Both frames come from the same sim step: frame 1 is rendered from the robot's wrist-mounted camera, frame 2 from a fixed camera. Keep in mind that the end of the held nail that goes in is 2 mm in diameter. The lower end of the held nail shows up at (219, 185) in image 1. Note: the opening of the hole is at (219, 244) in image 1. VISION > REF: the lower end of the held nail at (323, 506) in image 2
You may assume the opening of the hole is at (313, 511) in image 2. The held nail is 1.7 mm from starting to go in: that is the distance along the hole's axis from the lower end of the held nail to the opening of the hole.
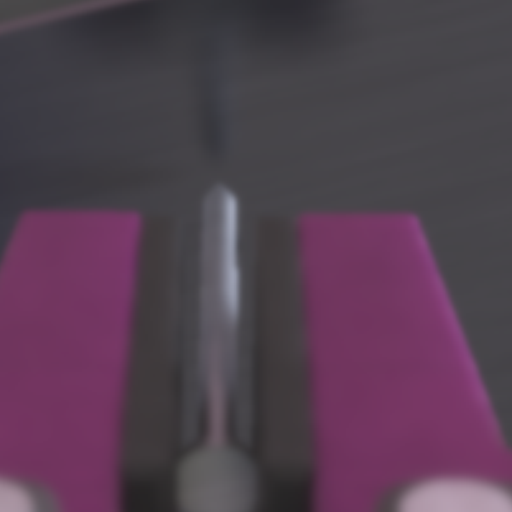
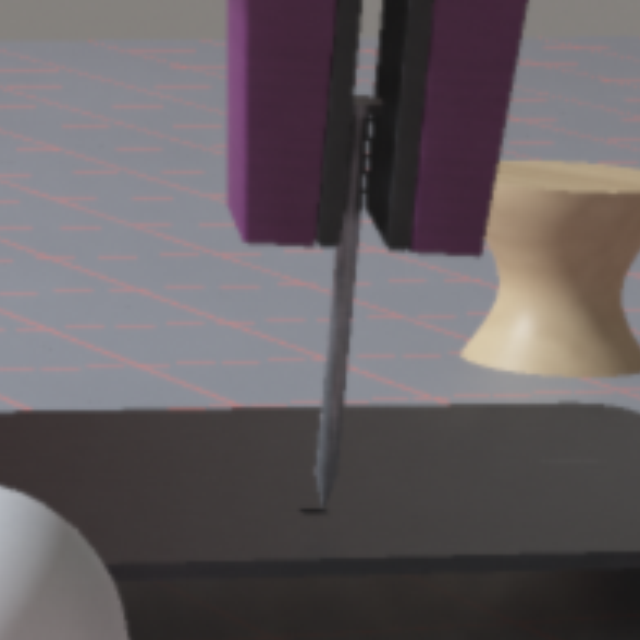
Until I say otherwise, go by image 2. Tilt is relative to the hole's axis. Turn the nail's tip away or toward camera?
toward
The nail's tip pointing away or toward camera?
away
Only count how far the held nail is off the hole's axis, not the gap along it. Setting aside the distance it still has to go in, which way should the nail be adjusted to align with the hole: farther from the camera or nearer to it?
Farther
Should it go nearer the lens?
No
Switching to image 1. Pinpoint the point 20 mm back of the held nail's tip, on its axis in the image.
(218, 321)
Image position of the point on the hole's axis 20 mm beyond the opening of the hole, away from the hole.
(225, 409)
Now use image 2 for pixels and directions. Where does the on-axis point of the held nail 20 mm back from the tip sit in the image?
(342, 294)
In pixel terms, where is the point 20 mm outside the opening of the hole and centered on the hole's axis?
(326, 298)
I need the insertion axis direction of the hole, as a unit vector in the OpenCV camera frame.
[-0.04, 0.99, 0.15]
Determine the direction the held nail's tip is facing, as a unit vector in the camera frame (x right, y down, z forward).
[-0.06, 0.97, 0.24]
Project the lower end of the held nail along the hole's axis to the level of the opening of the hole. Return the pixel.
(322, 523)
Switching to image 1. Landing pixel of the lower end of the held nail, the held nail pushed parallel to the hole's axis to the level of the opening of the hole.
(218, 173)
